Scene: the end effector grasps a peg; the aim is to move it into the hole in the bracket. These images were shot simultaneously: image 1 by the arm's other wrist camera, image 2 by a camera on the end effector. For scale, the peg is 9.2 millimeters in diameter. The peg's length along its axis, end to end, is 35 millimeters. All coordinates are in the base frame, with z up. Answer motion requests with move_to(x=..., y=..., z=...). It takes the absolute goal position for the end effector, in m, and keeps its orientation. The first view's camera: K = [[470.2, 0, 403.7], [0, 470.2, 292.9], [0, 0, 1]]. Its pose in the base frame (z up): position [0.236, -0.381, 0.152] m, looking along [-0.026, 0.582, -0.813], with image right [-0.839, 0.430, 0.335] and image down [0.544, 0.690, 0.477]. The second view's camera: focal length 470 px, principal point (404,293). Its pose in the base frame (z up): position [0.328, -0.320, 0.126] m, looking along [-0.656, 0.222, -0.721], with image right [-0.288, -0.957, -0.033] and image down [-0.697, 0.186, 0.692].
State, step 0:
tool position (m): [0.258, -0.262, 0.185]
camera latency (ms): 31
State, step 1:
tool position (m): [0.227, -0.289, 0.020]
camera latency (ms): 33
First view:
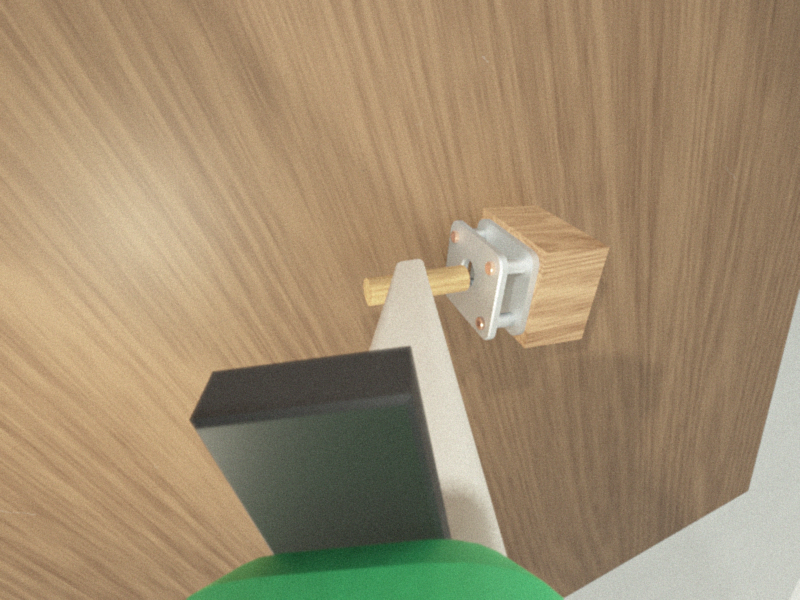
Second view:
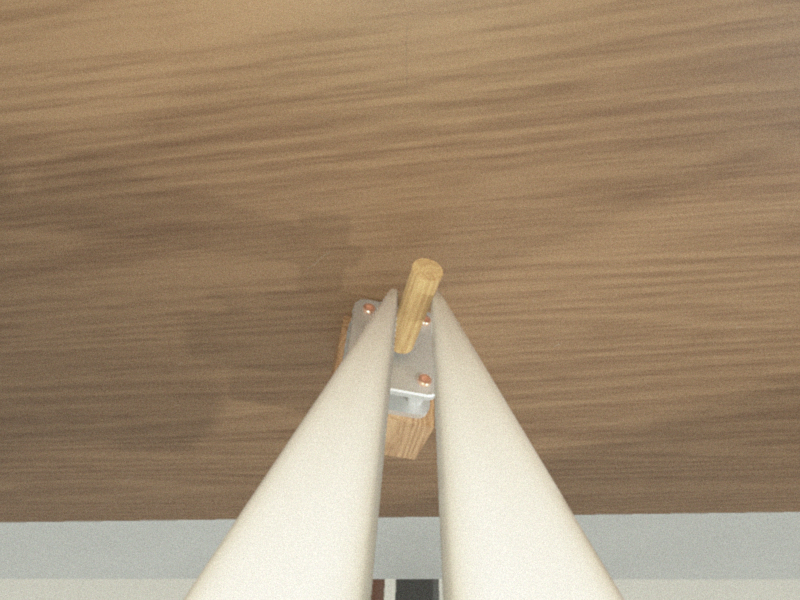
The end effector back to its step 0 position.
move_to(x=0.258, y=-0.262, z=0.185)

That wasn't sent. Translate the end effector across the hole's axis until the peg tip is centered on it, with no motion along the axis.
move_to(x=0.227, y=-0.289, z=0.017)
